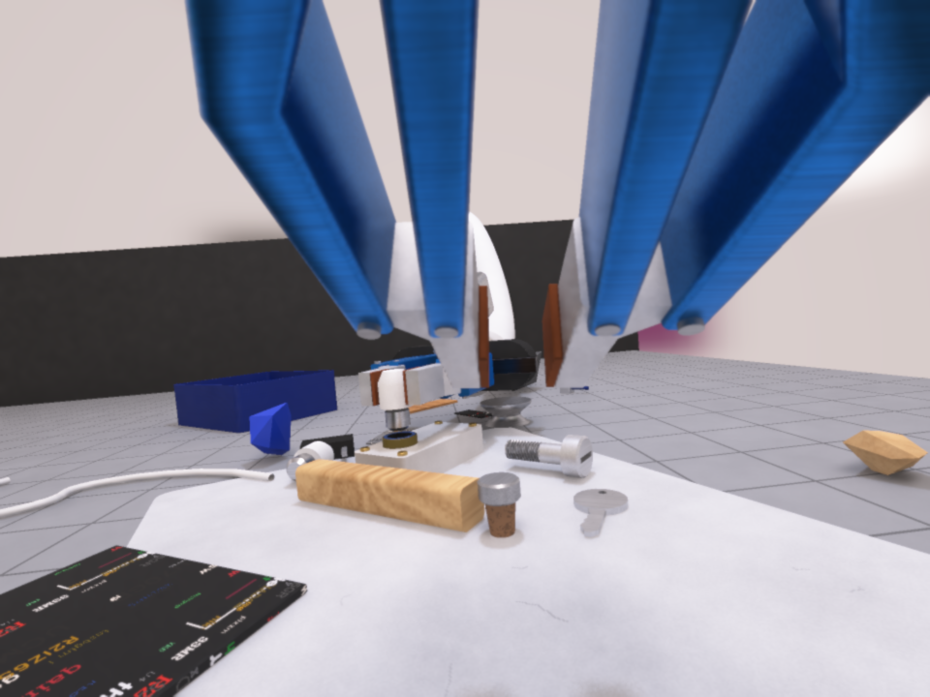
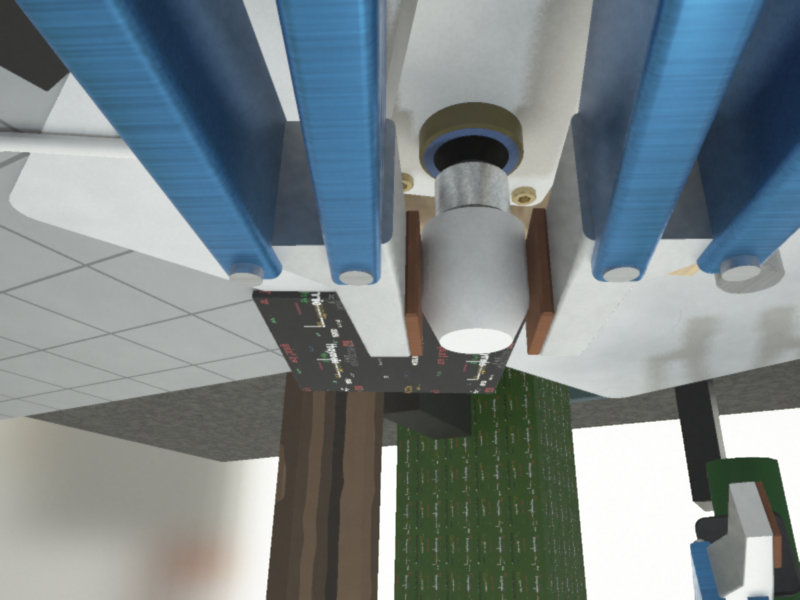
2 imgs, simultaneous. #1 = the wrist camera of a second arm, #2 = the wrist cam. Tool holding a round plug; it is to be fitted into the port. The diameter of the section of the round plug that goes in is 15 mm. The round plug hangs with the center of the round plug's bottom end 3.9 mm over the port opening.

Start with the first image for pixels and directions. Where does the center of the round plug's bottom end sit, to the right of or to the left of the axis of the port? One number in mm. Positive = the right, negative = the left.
-0.1
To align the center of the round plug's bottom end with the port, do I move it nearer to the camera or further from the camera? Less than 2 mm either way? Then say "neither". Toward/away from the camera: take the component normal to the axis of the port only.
neither
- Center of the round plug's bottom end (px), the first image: (398, 429)
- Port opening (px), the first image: (399, 435)
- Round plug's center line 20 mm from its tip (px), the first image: (395, 397)
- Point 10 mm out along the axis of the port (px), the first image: (398, 419)
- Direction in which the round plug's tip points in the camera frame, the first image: [0.08, 1.00, 0.05]
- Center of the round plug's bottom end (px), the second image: (470, 174)
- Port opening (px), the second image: (471, 158)
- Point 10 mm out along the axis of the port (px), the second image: (472, 199)
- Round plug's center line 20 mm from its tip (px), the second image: (473, 261)
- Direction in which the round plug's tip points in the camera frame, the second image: [0.02, -0.91, 0.40]
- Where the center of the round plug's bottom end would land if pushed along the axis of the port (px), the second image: (470, 159)
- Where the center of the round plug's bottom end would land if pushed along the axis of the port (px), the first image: (399, 435)
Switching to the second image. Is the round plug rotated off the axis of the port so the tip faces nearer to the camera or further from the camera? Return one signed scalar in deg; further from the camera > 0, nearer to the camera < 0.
0
